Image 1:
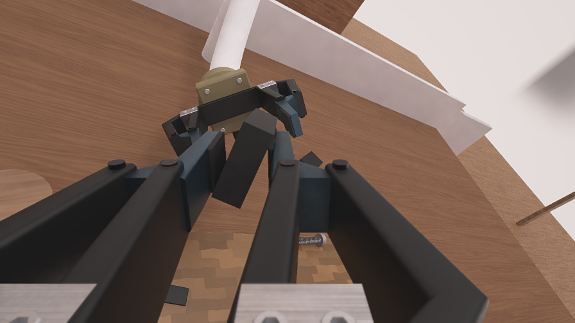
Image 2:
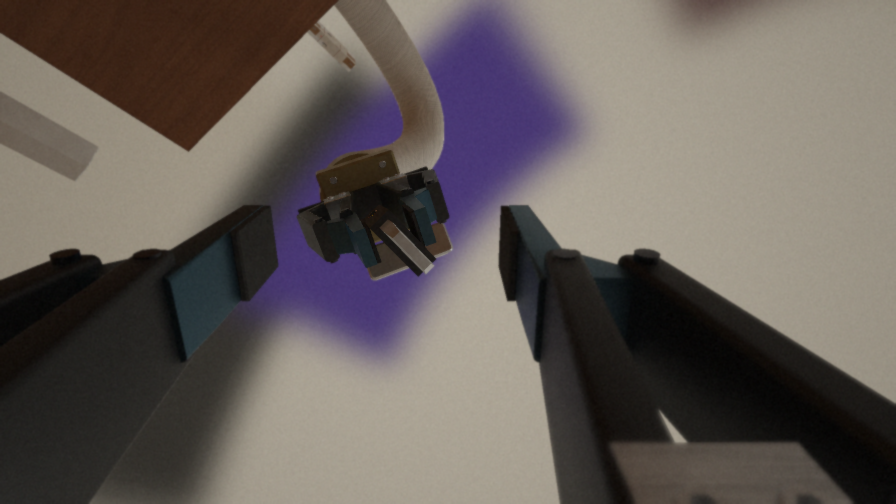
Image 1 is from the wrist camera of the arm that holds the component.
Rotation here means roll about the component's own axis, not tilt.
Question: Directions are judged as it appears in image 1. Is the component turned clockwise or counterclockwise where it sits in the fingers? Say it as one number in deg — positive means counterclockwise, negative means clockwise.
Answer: -25

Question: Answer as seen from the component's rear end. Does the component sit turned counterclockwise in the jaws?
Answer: no

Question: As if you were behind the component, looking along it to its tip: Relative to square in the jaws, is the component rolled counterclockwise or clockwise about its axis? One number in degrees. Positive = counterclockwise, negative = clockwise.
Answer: -25
